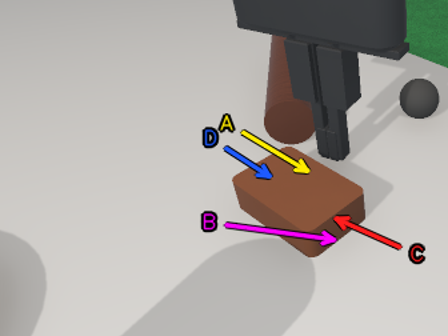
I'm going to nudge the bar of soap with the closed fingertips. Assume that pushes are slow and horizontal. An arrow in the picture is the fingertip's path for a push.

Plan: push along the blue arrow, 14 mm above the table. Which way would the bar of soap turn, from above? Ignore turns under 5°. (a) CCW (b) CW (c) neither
c
